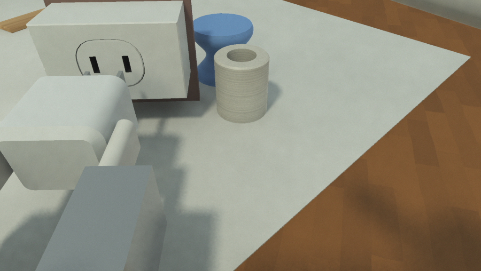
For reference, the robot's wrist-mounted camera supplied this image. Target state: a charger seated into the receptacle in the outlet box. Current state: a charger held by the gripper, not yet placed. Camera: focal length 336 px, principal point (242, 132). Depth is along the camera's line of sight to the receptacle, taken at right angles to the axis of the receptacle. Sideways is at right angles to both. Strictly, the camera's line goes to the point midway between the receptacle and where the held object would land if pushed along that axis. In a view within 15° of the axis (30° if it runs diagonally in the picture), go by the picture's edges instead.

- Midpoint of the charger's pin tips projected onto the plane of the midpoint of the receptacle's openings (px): (111, 68)
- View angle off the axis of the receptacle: 32 degrees
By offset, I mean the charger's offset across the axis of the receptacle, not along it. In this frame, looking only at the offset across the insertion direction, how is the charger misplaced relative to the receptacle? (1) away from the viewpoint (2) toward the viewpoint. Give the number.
1
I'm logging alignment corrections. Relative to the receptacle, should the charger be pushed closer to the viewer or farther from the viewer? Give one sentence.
It should be pushed closer to the viewer.
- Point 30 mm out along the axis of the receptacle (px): (87, 106)
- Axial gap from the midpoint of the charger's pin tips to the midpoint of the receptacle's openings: 7.5 mm
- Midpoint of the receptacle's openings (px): (110, 64)
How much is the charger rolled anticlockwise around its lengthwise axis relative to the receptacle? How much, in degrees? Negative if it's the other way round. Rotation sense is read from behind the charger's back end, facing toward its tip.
1
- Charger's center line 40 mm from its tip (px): (66, 148)
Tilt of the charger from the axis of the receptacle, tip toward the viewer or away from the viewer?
Toward
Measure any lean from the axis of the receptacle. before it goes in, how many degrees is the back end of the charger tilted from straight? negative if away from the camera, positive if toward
-3°
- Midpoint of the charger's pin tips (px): (106, 77)
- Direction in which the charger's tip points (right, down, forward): [-0.01, -0.65, 0.76]
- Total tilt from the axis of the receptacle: 3 degrees
